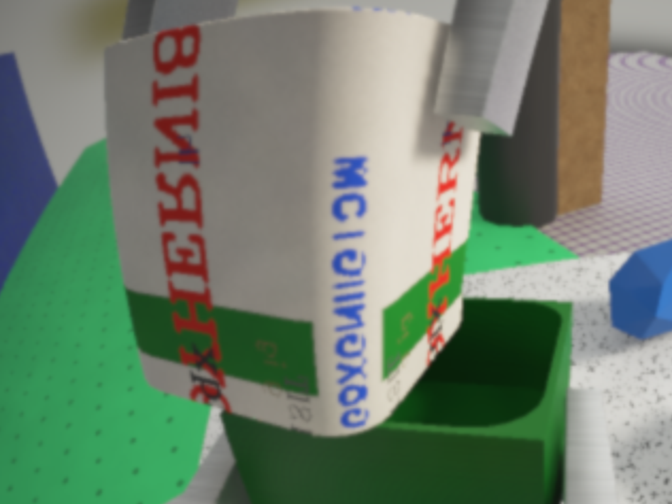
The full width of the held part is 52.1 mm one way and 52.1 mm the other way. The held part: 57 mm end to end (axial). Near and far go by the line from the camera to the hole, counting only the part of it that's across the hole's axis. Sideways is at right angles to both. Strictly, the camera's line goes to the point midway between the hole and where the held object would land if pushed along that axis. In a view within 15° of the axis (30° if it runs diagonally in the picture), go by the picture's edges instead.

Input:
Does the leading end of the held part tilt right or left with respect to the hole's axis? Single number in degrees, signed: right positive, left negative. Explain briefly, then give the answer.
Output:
Leading end at (306, 338)
50 mm back along its center line: (304, 70)
If it were straight, that would be at (274, 74)
The difference has a component of 32.8 px right
At about 5.95 px/mm, that's 32.8 / 5.95 = 5.5 mm
Its tail end leans asin(5.5 / 50) = 6° that way, so its leading end points left
=> -6
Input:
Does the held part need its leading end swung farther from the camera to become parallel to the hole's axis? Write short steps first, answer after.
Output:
If it were straight, the held part would be seen about 68° from end-on
It's seen about 63° from end-on
Its tail end leans 68 - 63 = 5° closer to the camera, so its leading end points farther from the camera
=> no
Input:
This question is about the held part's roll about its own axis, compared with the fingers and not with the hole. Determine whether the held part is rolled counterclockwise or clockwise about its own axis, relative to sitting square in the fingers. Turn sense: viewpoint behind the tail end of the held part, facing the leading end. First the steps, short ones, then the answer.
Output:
Across its leading end, its midline runs from (209, 319) to (429, 364)
Square in the fingers, that would run from (204, 322) to (432, 359)
So it's rolled about 4° clockwise
=> clockwise
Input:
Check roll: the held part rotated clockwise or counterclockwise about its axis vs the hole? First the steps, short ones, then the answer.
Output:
Across its leading end, its midline runs from (209, 319) to (429, 364)
Matched to the hole, that would run from (204, 322) to (432, 359)
So it's rolled about 4° clockwise
=> clockwise
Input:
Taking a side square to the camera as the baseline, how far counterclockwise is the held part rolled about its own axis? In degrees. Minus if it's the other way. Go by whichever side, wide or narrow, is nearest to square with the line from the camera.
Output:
-34
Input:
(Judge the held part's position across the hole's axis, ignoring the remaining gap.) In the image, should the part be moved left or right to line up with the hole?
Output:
Right
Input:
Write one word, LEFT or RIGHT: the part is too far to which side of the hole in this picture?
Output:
LEFT
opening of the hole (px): (417, 346)
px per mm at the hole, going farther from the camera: 2.2
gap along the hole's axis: 4.1 mm
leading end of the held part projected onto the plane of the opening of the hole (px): (310, 357)
